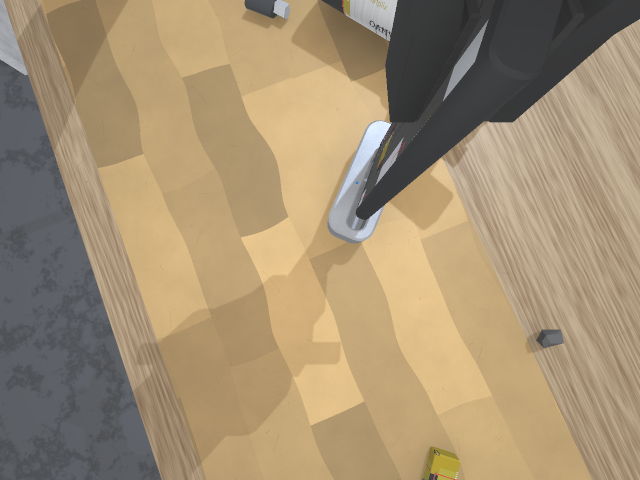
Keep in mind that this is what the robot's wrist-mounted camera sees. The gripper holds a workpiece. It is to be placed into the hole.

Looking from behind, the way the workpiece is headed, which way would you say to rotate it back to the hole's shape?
Clockwise.
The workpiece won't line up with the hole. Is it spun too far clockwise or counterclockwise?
It's spun 3° too far counterclockwise.
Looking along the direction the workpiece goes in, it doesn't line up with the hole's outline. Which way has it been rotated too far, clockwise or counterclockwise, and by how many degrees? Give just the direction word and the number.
counterclockwise 3
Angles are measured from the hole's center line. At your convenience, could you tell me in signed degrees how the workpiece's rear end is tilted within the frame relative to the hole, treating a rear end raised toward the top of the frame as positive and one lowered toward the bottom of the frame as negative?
+2°
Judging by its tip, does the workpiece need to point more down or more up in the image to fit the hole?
up
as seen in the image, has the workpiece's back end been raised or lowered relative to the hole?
it's been raised.
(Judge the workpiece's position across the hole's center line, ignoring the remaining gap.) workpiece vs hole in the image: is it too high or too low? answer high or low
high
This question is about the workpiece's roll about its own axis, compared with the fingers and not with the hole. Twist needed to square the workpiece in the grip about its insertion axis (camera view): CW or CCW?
CCW
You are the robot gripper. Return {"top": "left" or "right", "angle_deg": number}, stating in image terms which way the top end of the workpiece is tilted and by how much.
{"top": "right", "angle_deg": 3}
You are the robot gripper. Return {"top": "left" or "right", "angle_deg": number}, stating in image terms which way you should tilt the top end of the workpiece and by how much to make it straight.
{"top": "left", "angle_deg": 3}
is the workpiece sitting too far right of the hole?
yes
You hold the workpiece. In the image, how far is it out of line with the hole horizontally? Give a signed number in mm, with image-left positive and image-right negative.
-2 mm
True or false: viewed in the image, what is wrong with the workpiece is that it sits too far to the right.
True
